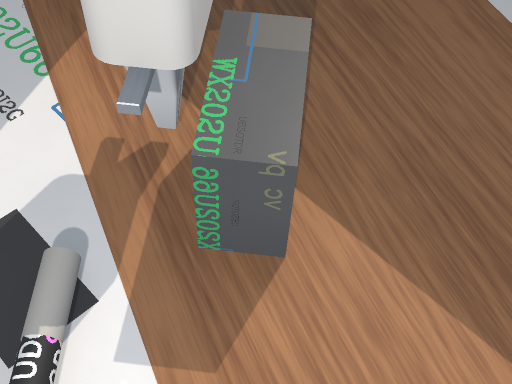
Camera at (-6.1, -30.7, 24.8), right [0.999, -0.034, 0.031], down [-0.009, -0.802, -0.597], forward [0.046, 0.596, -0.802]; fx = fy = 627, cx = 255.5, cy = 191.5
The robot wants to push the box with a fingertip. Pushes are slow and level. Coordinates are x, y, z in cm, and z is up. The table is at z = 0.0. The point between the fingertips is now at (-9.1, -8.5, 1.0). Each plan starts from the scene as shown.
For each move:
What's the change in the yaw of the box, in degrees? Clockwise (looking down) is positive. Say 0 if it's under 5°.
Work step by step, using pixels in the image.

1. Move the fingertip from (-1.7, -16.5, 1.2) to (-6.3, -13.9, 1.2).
Center of mass: (254, 133)
Path: (327, 251) to (222, 205)
Looking along the push, its line passes 3.0 cm left of the center of mass.
Pushing on the left turns it clockwise.
Answer: 43

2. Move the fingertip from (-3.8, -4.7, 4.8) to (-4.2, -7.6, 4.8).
Center of mass: (254, 133)
Path: (271, 14) to (265, 53)
The line of the push goes through the center of mass.
That leaves almost no lever to turn it.
Answer: 0

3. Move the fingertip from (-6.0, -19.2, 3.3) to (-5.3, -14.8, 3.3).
Center of mass: (254, 133)
Path: (231, 285) to (245, 193)
The line of the push goes through the center of mass.
That leaves almost no lever to turn it.
Answer: 0

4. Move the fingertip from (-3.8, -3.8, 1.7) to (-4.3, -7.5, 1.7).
Center of mass: (254, 133)
Path: (266, 51) to (261, 98)
The line of the push goes through the center of mass.
That leaves almost no lever to turn it.
Answer: 0

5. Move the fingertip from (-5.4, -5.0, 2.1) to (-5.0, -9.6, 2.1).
Center of mass: (254, 133)
Path: (238, 60) to (247, 124)
Looking along the push, its line passes 0.1 cm right of the center of mass.
That leaves almost no lever to turn it.
Answer: 0
